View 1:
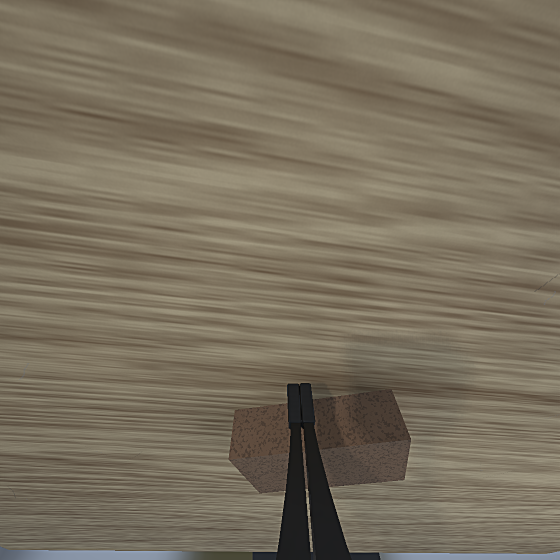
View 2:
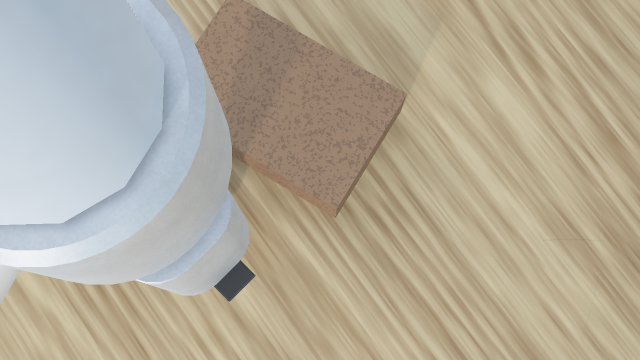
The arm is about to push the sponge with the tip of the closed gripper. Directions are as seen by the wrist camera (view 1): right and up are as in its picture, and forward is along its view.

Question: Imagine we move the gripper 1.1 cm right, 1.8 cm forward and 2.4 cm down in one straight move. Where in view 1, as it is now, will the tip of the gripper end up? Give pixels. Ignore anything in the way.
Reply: (316, 416)

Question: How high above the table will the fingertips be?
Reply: 1.6 cm

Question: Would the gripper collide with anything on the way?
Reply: No

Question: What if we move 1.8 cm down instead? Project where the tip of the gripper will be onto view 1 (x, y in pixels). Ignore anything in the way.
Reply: (298, 425)

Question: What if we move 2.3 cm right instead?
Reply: (347, 387)
